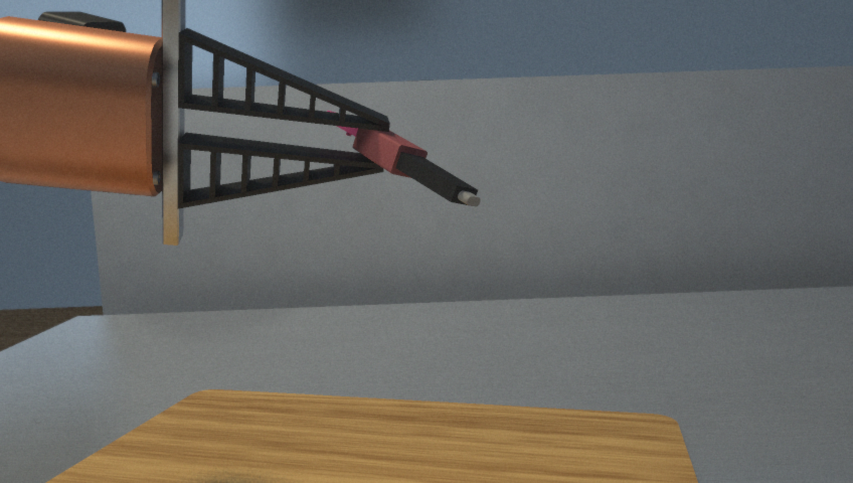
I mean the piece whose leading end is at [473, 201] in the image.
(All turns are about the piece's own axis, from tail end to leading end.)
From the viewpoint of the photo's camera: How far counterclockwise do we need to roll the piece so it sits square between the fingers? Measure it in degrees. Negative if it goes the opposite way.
13
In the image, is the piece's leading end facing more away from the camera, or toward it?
Toward
